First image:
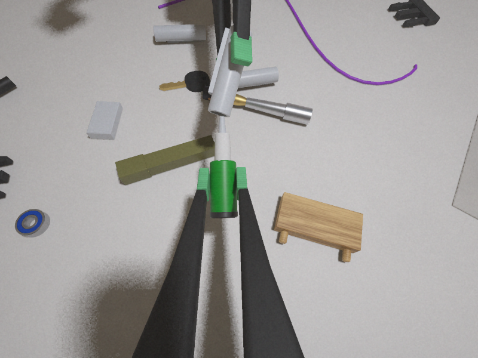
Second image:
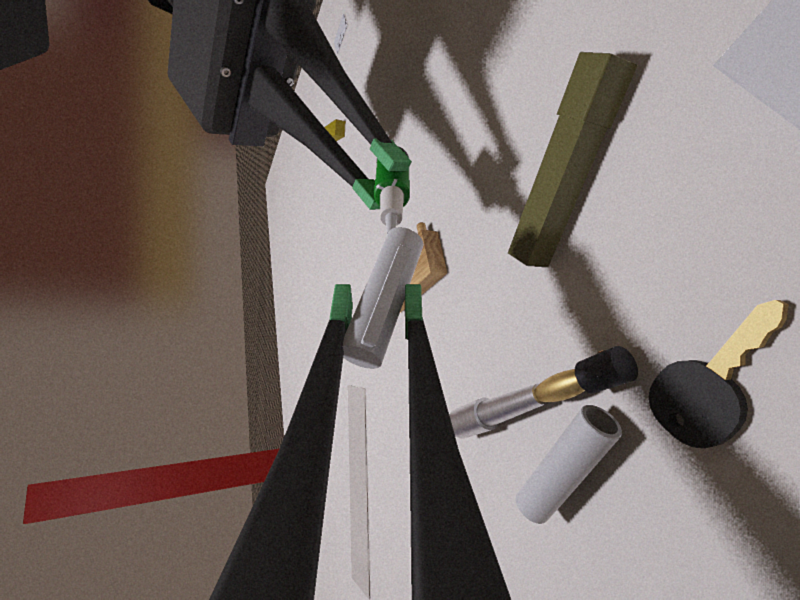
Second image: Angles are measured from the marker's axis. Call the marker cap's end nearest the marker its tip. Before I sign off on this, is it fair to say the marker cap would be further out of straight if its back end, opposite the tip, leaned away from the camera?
Yes
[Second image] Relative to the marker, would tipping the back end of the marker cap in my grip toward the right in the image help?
Yes
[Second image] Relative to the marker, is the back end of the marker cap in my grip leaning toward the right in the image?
No
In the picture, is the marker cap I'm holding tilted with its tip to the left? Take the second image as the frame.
No
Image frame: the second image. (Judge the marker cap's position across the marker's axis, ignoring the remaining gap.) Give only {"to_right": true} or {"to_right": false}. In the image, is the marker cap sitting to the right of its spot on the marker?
{"to_right": true}
